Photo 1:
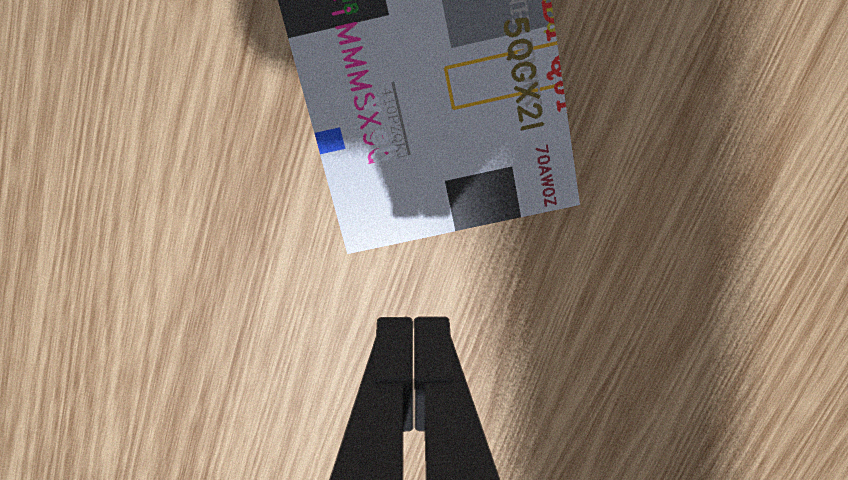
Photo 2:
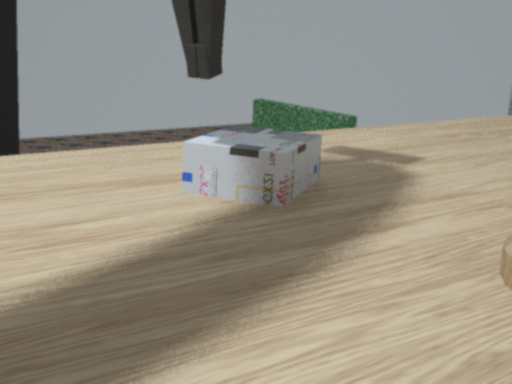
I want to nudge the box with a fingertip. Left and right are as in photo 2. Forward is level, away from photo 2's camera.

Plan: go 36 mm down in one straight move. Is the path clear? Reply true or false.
true
